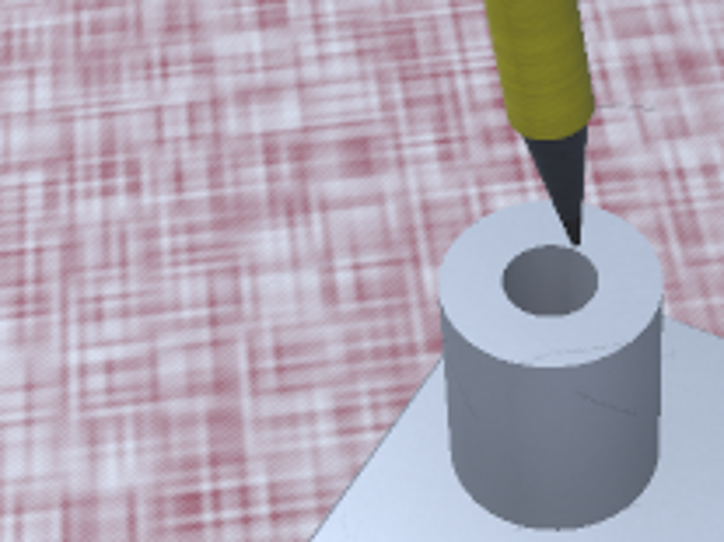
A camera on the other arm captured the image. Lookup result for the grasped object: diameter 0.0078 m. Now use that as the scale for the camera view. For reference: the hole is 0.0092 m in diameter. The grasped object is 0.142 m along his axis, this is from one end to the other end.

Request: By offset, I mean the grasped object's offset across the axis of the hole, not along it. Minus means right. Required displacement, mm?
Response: 2.5 mm
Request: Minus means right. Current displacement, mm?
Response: -2.5 mm
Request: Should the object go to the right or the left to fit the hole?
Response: It should go to the left.
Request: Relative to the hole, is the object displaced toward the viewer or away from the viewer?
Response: Toward the viewer
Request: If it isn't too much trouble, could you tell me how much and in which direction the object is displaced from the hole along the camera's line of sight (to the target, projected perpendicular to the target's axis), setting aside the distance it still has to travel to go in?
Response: 0.9 mm toward the camera
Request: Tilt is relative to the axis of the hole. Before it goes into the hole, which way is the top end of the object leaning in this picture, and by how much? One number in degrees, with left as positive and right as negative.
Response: 6.6°
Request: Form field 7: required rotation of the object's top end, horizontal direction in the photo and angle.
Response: Right, 6.6°
